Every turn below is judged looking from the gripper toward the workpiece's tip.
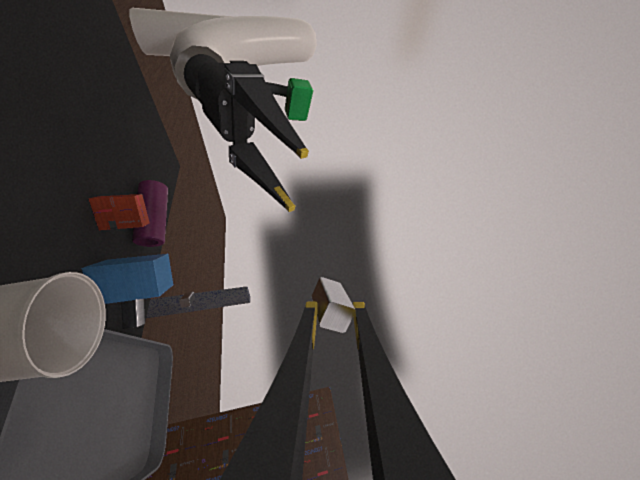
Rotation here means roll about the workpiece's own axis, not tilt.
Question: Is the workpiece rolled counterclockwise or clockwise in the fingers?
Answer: Clockwise
